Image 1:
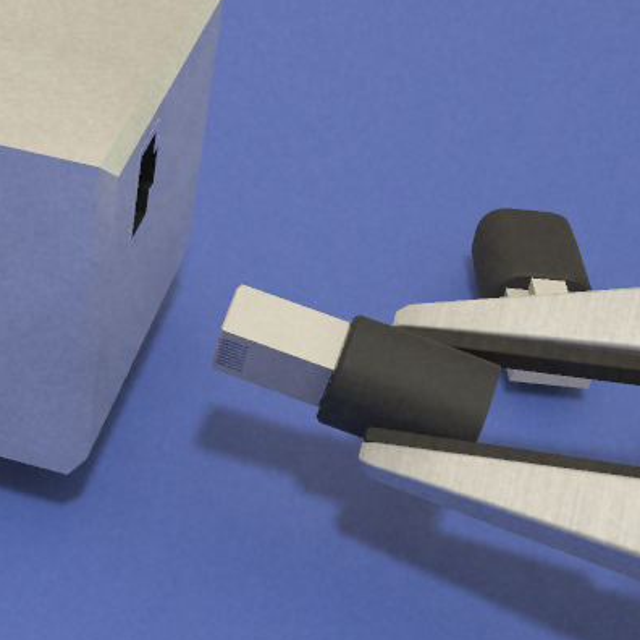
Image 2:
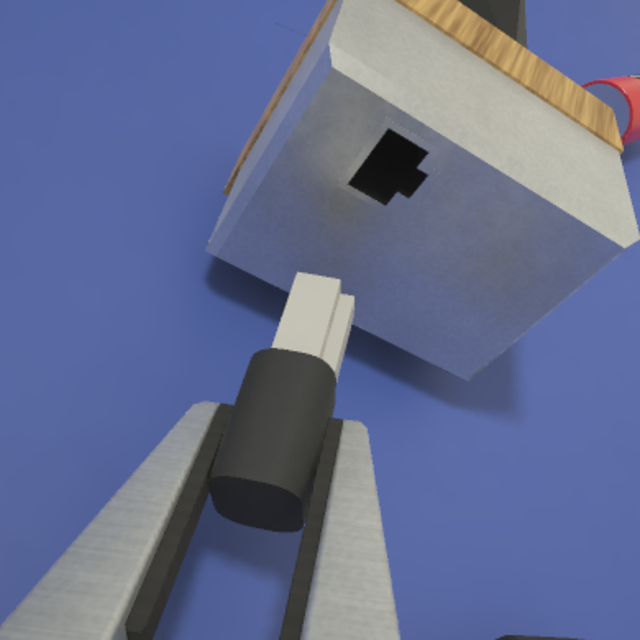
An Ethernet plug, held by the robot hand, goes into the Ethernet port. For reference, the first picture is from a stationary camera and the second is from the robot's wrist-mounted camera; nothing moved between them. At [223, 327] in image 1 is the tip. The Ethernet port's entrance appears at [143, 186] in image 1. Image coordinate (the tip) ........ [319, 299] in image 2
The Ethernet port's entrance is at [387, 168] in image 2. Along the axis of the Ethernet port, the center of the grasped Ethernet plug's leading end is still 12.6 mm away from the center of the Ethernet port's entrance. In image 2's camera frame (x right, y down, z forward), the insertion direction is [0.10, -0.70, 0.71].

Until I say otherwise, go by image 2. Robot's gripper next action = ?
Tilt the Ethernet plug's rear end 3 degrees to the right and 7 degrees toward the viewer, pivoting on its tip. Twist it 27 degrees clockwise, as seen from its rear end. Shift the Ethernet plug 6.0 mm to the right and 17.5 mm toward the viewer. Then guide it straight in.
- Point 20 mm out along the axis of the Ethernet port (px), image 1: [302, 221]
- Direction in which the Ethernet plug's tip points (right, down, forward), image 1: [-0.93, -0.34, 0.16]
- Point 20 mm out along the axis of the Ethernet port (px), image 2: [372, 255]
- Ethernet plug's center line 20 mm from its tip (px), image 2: [285, 410]
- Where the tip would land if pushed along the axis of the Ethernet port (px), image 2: [332, 246]
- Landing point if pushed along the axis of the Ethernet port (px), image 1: [130, 304]

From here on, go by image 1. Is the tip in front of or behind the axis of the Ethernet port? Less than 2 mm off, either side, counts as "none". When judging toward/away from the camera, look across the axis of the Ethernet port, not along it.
Behind

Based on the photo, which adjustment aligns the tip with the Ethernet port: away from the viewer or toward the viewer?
Toward

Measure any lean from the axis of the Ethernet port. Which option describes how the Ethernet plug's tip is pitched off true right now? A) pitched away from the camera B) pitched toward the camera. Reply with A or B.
B

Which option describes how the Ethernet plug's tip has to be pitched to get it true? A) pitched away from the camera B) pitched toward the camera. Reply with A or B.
A
